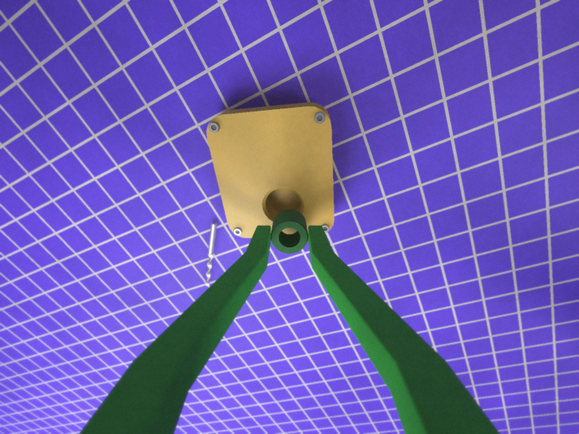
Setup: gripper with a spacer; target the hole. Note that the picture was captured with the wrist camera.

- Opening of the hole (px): (282, 206)
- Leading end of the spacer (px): (289, 225)
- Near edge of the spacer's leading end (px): (292, 209)
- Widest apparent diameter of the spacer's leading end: 34 px
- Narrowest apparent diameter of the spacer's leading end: 31 px
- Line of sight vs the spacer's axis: 23°
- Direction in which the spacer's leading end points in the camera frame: [0.00, -0.37, 0.93]
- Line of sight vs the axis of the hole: 28°
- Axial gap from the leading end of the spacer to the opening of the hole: 3 mm
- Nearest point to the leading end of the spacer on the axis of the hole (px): (282, 208)
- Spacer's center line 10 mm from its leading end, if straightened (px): (287, 234)
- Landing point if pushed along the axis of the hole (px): (289, 222)

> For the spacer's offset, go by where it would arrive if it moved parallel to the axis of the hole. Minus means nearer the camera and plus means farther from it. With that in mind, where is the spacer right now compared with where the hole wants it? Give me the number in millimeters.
+10 mm

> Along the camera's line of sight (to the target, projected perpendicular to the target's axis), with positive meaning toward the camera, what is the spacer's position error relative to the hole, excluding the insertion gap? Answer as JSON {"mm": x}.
{"mm": -10}

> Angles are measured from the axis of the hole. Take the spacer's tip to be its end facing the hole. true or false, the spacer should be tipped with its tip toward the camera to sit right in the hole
true

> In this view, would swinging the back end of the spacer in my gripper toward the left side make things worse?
No

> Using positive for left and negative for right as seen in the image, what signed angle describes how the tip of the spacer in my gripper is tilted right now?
4°

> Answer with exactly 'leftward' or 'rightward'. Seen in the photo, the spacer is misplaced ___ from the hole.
rightward

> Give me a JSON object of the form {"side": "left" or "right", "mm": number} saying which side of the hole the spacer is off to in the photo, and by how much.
{"side": "right", "mm": 6}
